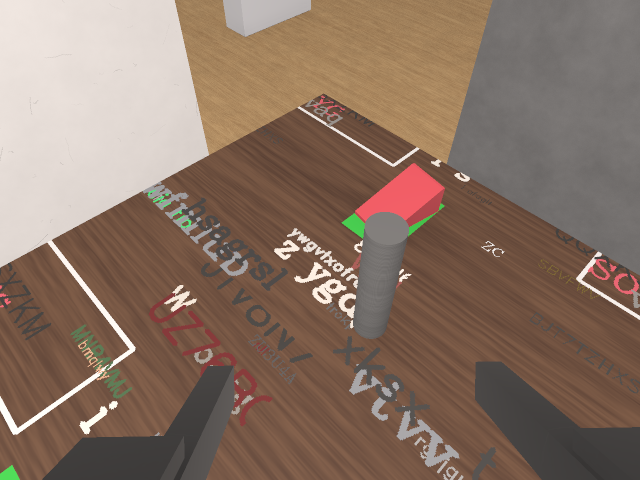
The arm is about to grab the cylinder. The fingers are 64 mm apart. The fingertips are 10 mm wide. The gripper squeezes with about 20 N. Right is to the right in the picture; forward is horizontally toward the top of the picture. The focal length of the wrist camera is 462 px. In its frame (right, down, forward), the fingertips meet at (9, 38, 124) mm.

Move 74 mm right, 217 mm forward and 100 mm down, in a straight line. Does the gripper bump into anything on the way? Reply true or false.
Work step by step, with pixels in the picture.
Path of the gripper's tip: (354, 380) to (431, 154)
Height above the table: 147 mm to 47 mm
Nothing is in the way.
Answer: false
